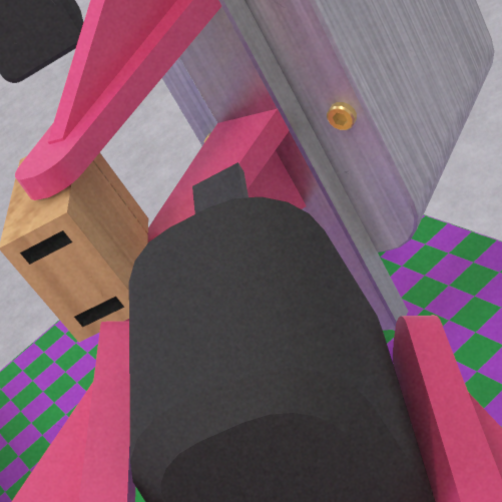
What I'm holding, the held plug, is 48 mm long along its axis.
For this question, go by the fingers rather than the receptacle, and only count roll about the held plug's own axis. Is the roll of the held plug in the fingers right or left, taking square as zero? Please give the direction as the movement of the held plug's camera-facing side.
left

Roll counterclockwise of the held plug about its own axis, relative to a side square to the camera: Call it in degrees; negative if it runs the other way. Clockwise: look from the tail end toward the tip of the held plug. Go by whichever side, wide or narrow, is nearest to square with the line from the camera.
21

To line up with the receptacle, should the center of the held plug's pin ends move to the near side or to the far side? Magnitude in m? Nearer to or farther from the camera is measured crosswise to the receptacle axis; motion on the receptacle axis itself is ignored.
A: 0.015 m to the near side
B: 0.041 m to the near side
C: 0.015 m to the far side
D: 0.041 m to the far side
C

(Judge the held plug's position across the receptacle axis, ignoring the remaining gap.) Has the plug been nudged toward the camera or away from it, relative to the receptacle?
Toward it

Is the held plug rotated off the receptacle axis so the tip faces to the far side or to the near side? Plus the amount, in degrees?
0 deg

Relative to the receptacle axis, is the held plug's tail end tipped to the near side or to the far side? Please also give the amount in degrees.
0 deg

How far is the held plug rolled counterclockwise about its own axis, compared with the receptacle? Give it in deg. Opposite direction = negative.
-1

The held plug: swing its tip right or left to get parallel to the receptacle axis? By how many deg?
right, 2 deg

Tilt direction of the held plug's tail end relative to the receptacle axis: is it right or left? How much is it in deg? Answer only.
right, 2 deg
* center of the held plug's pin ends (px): [242, 214]
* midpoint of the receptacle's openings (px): [73, 280]
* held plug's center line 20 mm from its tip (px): [259, 316]
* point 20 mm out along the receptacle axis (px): [59, 379]
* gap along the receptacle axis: 0.005 m
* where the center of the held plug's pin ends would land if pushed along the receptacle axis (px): [240, 192]
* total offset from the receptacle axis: 0.026 m
